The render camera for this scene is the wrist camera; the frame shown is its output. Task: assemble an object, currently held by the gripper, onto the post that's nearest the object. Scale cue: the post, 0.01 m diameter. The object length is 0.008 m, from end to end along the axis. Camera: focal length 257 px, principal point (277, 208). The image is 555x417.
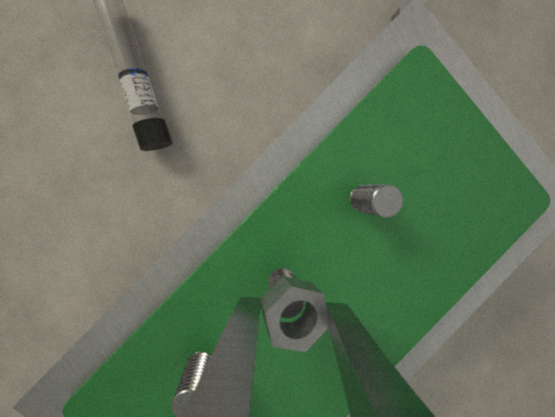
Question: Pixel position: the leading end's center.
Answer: (289, 305)

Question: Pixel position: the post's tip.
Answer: (288, 303)

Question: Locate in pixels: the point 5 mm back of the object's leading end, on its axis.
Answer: (294, 313)

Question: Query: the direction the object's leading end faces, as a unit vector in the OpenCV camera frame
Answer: [-0.24, -0.08, 0.97]

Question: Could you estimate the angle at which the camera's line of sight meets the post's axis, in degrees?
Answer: 26

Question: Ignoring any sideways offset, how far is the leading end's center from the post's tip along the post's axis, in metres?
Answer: 0.0014 m

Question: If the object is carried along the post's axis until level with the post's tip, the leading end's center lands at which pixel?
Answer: (288, 303)

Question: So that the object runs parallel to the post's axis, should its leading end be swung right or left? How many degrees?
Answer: 8° right

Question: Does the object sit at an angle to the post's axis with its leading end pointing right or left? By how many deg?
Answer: 8° left

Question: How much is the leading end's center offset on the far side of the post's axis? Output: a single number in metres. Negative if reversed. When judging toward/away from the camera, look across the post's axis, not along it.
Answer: 0.0000

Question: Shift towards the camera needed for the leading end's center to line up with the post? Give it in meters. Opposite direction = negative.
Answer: 0.0000
